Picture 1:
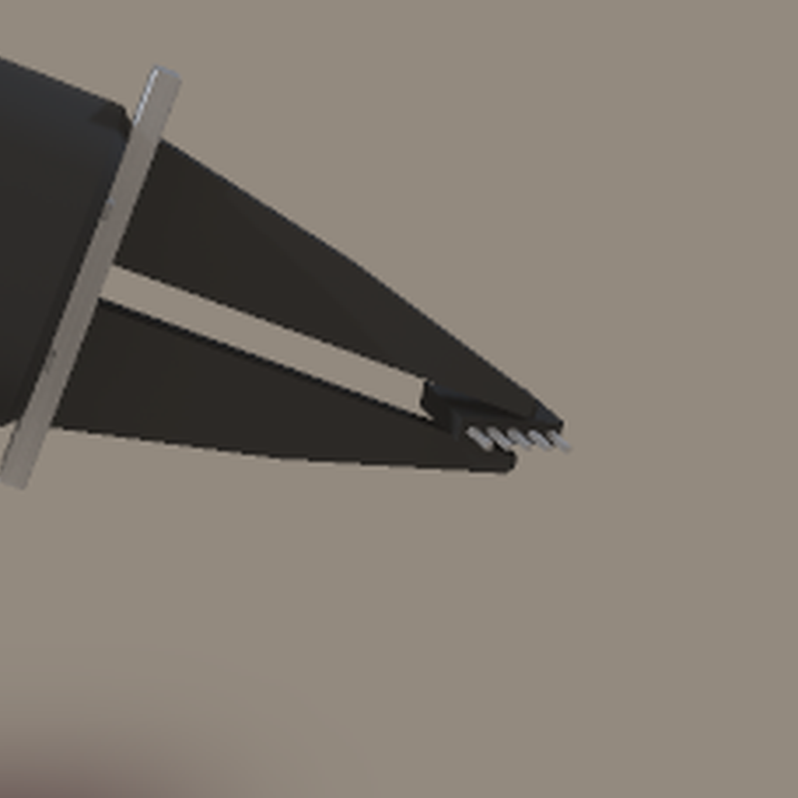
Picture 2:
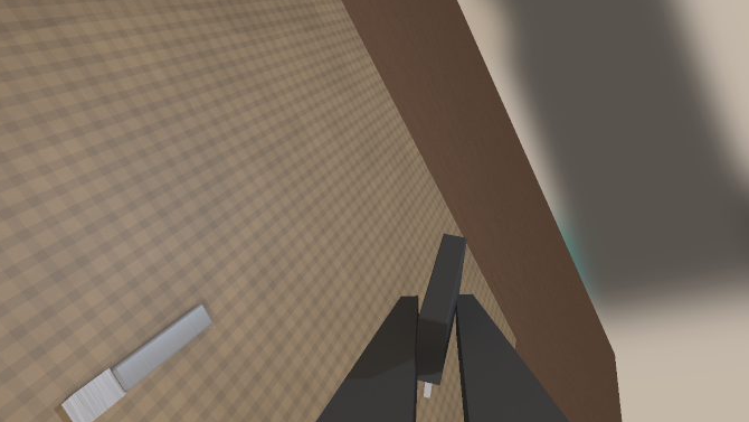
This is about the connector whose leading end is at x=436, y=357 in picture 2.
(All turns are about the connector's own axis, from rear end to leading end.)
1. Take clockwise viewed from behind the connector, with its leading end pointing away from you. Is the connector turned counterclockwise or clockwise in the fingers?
Clockwise
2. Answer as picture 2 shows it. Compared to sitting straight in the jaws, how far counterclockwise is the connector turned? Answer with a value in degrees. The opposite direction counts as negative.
-13
